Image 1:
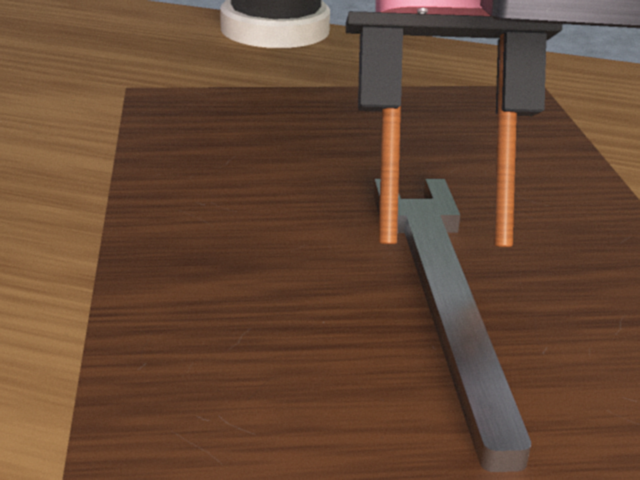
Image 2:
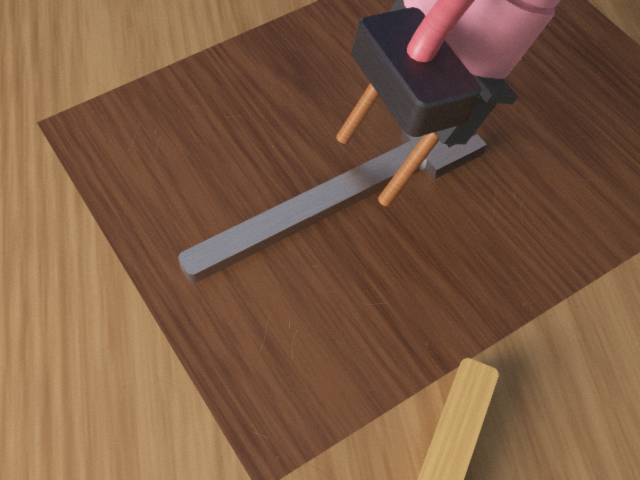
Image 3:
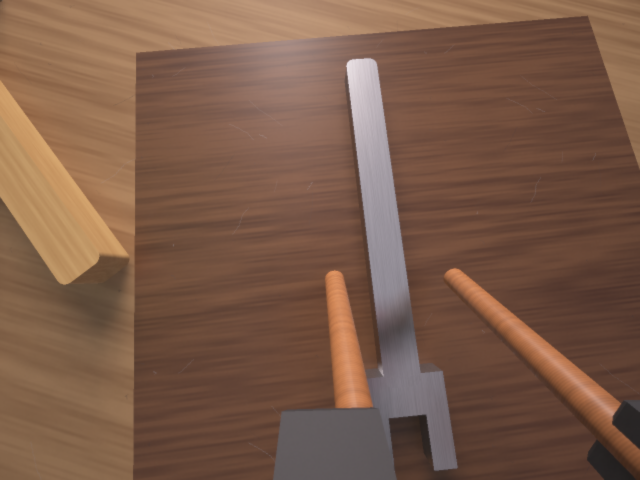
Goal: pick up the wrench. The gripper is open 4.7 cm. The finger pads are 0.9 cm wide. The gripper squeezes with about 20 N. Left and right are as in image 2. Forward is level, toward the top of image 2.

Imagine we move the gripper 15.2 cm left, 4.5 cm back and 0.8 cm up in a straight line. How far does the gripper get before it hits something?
All the way
